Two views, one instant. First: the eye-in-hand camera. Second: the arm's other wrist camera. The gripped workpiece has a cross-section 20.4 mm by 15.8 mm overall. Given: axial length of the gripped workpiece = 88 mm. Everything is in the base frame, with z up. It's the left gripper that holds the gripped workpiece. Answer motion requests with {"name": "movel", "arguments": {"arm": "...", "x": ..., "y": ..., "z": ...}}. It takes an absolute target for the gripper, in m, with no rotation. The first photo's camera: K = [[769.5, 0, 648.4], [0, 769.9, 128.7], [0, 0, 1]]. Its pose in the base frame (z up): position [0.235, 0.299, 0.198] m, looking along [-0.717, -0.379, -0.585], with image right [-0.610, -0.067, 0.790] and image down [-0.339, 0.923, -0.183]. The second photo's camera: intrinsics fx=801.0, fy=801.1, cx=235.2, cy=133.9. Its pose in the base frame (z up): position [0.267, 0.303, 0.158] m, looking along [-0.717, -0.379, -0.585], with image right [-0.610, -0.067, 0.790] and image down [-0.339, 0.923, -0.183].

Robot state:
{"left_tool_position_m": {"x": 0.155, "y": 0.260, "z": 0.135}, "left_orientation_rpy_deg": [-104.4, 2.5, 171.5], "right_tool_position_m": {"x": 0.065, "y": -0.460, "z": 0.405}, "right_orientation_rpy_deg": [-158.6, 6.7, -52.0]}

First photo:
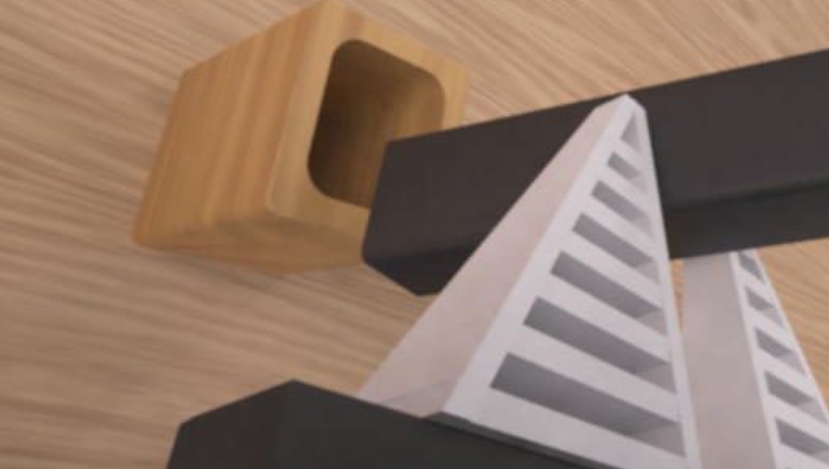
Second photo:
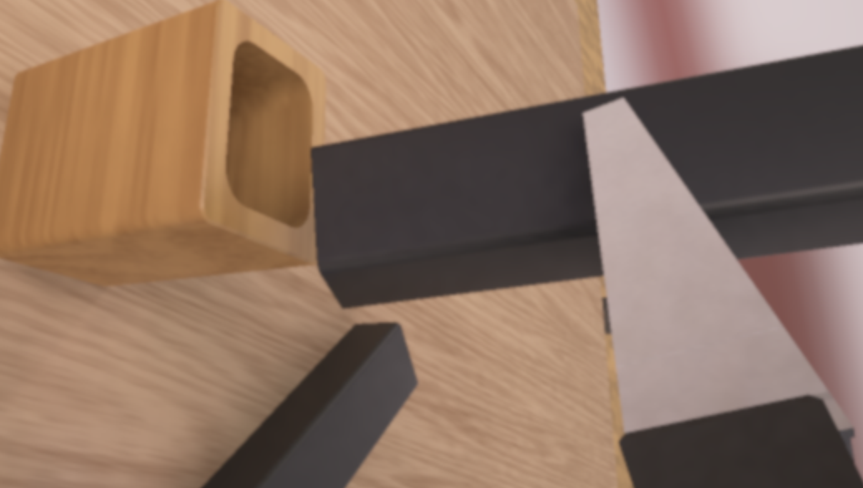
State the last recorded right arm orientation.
[-158.6, 6.7, -52.0]
